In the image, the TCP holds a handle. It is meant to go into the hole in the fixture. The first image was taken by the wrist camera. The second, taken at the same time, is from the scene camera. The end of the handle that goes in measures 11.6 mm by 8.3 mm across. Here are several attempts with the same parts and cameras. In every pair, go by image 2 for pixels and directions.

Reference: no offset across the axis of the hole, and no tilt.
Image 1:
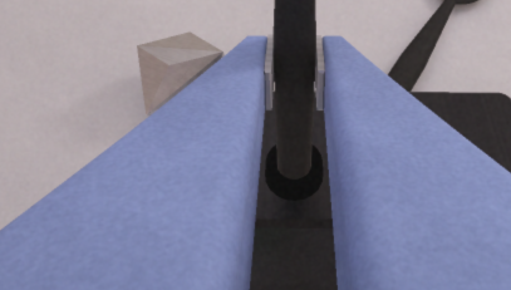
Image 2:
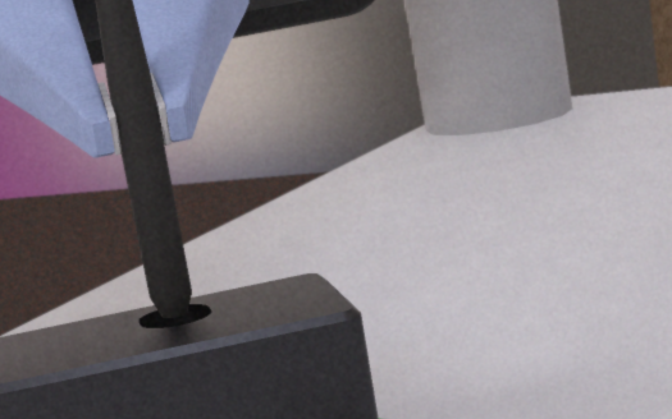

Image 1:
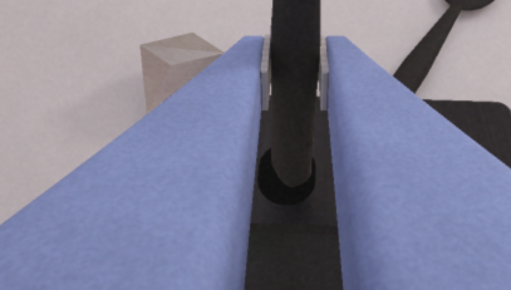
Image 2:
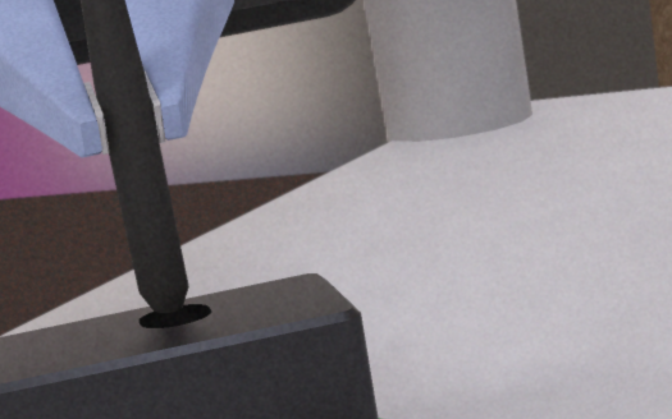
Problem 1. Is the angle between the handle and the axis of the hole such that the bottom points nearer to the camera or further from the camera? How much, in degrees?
Further, 4 degrees
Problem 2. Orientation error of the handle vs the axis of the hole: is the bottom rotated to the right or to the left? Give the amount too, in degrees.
Right, 1 degree
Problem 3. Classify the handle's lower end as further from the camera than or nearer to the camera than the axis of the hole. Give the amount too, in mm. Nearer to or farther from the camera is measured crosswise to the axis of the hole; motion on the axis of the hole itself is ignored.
Further, 1.4 mm
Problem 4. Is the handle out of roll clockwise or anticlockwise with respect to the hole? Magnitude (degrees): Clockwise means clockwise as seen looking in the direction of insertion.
Anticlockwise, 28 degrees
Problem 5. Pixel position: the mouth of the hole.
(174, 316)

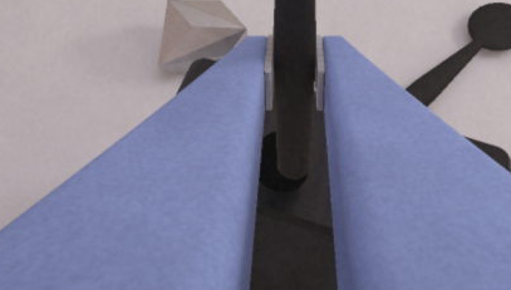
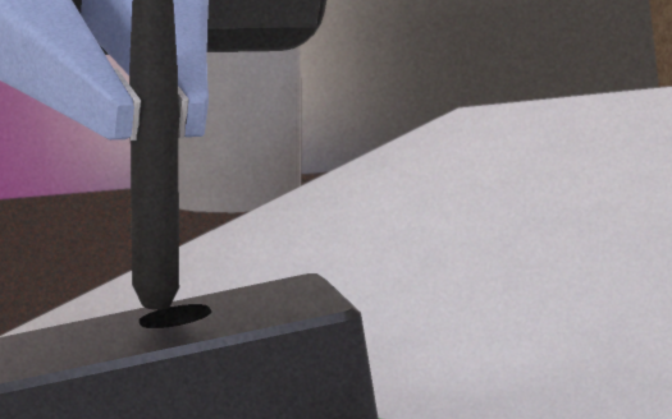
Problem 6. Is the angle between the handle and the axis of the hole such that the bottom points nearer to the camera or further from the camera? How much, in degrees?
Nearer, 1 degree
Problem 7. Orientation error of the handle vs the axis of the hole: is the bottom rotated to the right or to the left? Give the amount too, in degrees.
Left, 10 degrees
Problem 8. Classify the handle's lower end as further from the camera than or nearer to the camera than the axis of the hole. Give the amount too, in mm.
Further, 2.1 mm
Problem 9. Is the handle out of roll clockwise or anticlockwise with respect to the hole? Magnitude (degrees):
Anticlockwise, 13 degrees
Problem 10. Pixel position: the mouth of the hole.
(174, 316)
